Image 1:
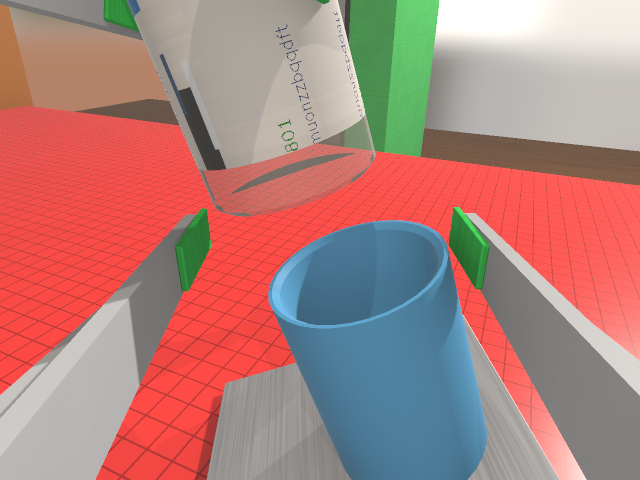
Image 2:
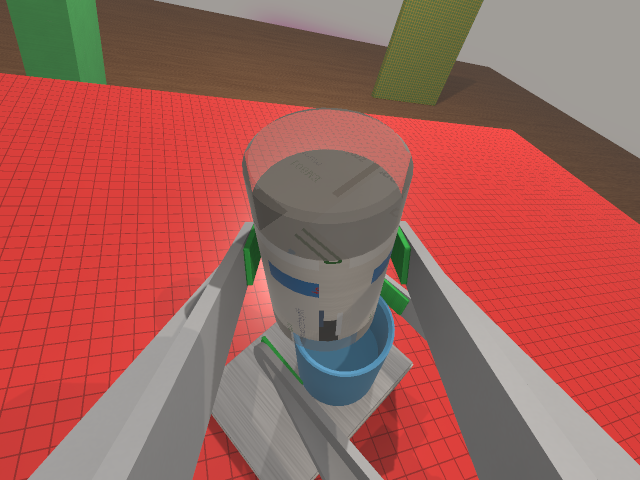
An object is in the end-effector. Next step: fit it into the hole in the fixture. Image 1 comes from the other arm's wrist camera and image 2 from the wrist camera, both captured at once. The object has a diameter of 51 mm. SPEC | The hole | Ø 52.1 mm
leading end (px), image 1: [295, 181]
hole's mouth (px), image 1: [354, 265]
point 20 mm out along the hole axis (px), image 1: [336, 211]
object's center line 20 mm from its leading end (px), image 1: [274, 117]
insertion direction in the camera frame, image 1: [0.30, 0.85, 0.43]
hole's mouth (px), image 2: [343, 324]
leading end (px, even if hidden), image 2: [324, 303]
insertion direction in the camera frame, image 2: [-0.01, 0.57, 0.82]
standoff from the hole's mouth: 30 mm
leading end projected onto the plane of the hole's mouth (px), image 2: [323, 326]
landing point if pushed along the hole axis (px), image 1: [325, 263]
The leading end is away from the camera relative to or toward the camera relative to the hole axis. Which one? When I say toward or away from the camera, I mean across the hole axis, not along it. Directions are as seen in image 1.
away
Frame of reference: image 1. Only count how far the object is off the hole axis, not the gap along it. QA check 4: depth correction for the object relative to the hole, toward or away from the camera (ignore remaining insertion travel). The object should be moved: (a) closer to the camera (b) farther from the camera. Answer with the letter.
a
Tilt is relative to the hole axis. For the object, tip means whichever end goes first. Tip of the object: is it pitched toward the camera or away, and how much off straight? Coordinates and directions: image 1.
Toward, 2°
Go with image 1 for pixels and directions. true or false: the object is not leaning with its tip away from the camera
true
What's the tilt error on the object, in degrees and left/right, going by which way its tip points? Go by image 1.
2° left
